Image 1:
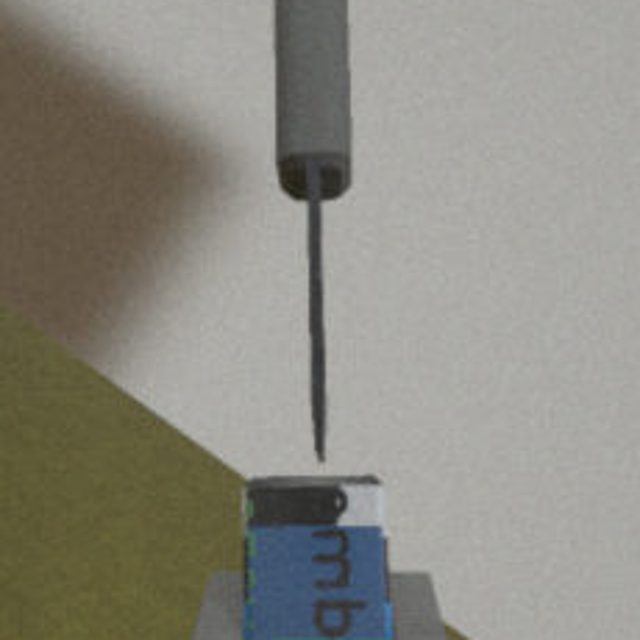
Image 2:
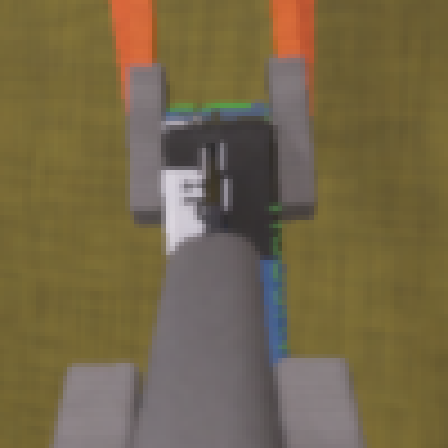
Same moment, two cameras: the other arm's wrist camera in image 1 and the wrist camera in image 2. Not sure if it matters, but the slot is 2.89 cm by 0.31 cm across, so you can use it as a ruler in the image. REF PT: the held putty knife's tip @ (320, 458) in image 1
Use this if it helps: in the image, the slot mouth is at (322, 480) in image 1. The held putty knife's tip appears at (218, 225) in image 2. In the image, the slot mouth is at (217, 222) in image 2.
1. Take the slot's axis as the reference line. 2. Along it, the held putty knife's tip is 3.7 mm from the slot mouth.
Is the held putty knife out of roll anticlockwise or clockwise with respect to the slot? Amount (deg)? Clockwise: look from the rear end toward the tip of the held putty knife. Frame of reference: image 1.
0 degrees
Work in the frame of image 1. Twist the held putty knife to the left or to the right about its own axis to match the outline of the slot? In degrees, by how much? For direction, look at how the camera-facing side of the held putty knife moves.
0 degrees
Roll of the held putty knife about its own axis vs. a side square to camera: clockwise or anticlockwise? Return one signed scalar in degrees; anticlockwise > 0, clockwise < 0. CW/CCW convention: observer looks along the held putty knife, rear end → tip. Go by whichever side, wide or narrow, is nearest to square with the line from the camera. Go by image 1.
-1
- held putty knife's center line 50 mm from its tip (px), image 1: (315, 185)
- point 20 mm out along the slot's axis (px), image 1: (319, 365)
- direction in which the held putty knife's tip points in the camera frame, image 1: [0.00, 0.98, -0.19]
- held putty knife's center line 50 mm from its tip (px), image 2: (216, 297)
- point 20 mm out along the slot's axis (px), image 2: (217, 246)
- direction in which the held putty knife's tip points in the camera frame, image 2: [0.11, -0.06, 0.99]
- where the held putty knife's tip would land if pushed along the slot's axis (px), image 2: (218, 221)
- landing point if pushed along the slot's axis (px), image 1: (321, 480)
